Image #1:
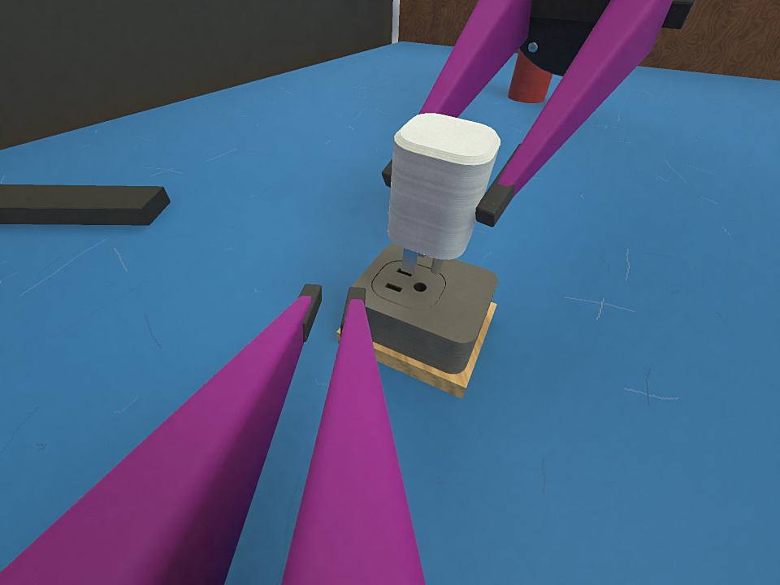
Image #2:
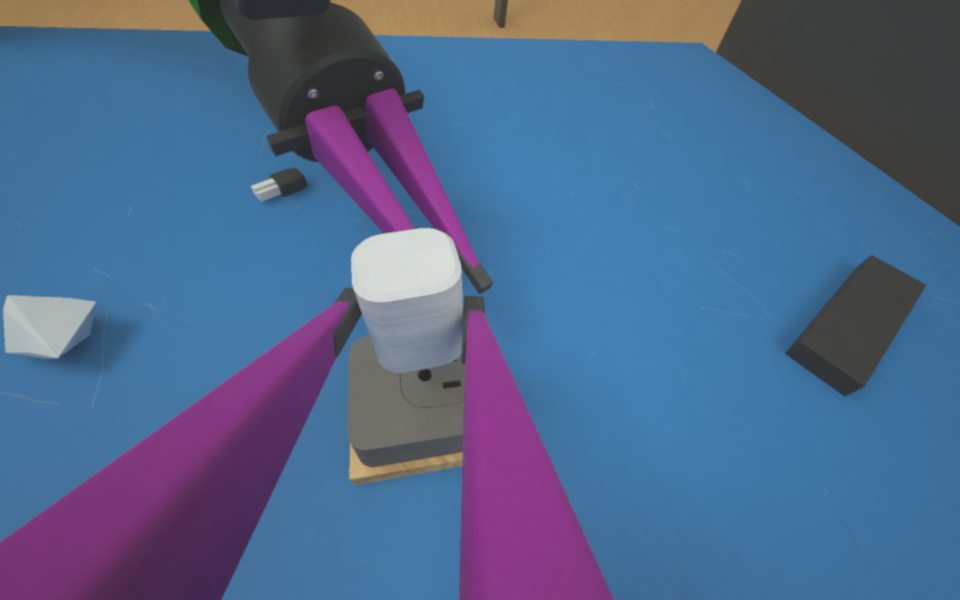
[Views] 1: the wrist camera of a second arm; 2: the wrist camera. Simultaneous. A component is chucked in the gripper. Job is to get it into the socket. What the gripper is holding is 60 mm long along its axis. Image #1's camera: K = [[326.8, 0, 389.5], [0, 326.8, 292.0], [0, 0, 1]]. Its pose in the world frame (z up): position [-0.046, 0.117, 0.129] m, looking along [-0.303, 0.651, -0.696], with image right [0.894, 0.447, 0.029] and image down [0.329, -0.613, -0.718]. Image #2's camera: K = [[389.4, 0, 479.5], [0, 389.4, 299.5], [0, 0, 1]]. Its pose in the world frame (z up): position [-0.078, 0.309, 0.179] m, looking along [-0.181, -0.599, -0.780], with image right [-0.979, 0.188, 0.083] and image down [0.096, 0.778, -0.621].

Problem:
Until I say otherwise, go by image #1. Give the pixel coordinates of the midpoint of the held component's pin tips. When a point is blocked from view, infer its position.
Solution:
(423, 267)
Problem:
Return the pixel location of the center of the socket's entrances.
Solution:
(408, 283)
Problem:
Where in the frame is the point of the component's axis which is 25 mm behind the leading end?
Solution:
(431, 222)
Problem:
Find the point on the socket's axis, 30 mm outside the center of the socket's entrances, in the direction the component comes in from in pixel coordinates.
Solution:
(413, 230)
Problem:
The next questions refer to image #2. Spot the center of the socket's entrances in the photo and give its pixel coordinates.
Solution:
(438, 372)
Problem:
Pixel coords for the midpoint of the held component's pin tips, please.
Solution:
(424, 365)
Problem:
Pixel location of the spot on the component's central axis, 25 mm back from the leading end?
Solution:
(418, 328)
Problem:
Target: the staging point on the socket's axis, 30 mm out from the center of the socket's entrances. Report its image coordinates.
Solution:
(438, 336)
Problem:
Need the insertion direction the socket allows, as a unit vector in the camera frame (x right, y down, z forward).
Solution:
[-0.08, 0.62, 0.78]
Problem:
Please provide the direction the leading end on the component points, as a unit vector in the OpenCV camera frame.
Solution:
[-0.01, 0.66, 0.75]
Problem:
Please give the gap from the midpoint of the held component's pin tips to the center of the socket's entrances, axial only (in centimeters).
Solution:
1.1
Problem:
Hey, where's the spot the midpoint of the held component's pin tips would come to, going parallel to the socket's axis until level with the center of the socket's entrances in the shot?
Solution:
(425, 377)
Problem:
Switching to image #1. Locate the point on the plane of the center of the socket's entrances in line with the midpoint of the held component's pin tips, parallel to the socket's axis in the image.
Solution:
(421, 285)
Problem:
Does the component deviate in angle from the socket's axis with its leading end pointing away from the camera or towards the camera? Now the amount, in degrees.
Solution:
5 degrees away
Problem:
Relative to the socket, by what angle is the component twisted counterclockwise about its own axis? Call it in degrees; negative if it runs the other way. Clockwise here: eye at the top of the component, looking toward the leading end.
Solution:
3
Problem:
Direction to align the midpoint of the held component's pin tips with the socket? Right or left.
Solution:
Left
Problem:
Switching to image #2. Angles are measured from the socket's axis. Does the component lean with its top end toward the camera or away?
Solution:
away
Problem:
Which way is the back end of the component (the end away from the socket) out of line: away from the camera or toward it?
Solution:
Away from the camera
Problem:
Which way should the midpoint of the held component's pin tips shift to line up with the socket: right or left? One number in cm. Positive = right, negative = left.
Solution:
0.6
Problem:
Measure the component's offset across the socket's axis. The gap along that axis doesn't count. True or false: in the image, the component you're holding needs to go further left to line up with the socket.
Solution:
False
